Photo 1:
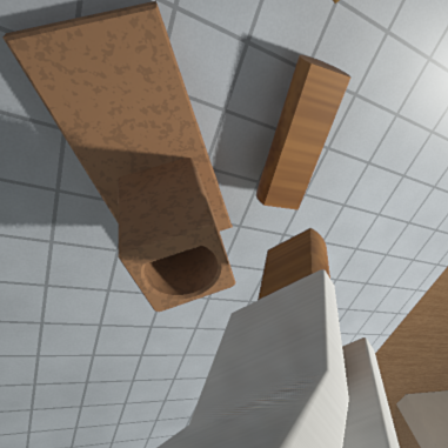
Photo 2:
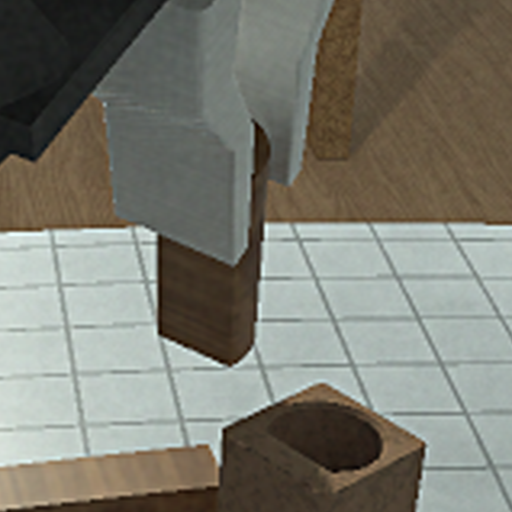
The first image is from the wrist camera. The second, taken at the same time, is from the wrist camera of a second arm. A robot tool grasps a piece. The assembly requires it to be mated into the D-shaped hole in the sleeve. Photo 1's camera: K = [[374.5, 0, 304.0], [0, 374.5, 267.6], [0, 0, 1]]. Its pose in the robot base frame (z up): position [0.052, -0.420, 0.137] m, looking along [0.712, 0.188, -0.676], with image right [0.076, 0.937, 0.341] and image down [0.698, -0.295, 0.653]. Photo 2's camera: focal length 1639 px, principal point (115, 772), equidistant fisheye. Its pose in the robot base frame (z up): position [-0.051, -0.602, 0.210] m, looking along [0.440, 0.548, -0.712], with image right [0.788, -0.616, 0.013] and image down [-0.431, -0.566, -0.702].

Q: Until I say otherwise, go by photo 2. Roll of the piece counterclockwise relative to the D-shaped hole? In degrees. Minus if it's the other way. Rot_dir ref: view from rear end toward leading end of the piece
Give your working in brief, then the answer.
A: Across its leading end, its midline runs from (163, 311) to (250, 350)
Matched to the D-shaped hole, that would run from (173, 301) to (239, 361)
So it's rolled about 19° counterclockwise
Answer: 19

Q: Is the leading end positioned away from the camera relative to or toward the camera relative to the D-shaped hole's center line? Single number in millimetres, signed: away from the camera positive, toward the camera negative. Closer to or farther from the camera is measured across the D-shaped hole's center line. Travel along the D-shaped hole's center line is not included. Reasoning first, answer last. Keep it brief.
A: Photo 2: leading end at (206, 331), D-shaped hole at (324, 435)
Photo 1: leading end at (297, 252), D-shaped hole at (182, 271)
Let g be the gap along the axis, d the offset away from photo 2's camera, and s the offset to the right in photo 2
s ≈ -23.2 mm
In photo 2 it looks 17.5 mm out along the axis: 0.84 g + 0.55 d + 0.03 s = 17.5
In photo 1 it looks 34.8 mm across the axis (right is positive): 0.82 d - 0.57 s = 34.8
Solving: g = 4.4 mm, d = 26.3 mm
Answer: 26.3

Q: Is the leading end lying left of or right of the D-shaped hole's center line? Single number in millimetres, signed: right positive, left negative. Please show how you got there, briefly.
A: Leading end at (206, 331), D-shaped hole at (324, 435)
Gap along the axis ≈ 4.5 mm
Pushed straight in, it lands at (205, 351)
Its miss has a component of 125.4 px left
Scale that way ≈ 5.39 px/mm
Offset = 125.4 / 5.39 = 23.3 mm
Answer: -23.3

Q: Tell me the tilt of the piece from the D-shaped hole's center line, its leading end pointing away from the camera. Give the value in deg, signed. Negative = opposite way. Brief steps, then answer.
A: If it were straight, the piece would be seen about 60° from end-on
It's seen about 35° from end-on
Its rear end leans 60 - 35 = 25° toward the camera, so its leading end points away from the camera
Answer: 25
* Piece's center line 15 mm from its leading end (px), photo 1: (296, 276)
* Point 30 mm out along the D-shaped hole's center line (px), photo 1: (197, 351)
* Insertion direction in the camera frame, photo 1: [-0.34, -0.65, 0.68]
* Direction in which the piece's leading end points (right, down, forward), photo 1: [0.00, -0.48, 0.88]
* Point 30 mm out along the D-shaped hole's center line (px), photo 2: (340, 289)
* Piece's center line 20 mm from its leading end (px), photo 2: (208, 267)
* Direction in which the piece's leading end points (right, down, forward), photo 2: [0.03, 0.34, 0.94]
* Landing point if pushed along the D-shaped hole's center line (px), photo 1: (292, 243)
